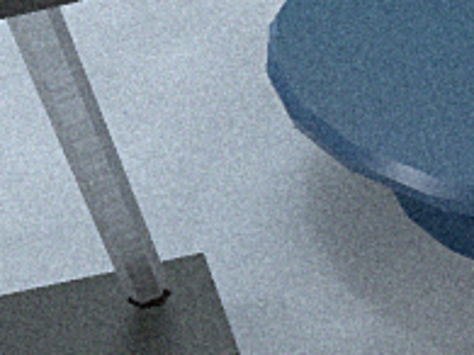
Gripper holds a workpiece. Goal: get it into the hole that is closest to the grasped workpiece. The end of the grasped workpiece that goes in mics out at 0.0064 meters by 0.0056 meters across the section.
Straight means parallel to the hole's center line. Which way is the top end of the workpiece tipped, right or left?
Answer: It's tipped left.
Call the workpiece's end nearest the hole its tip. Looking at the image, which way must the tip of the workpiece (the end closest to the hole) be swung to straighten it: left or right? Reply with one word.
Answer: left
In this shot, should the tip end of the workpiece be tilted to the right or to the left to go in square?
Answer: It should be tilted to the left.
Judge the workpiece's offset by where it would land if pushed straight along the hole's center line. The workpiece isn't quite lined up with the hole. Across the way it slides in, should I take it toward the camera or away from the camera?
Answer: away
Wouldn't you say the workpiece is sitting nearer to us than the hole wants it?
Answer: Yes
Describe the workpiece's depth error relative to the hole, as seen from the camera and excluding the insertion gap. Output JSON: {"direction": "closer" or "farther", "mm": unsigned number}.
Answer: {"direction": "closer", "mm": 1}
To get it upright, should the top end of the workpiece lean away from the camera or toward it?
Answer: away
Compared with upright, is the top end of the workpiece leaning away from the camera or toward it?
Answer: toward
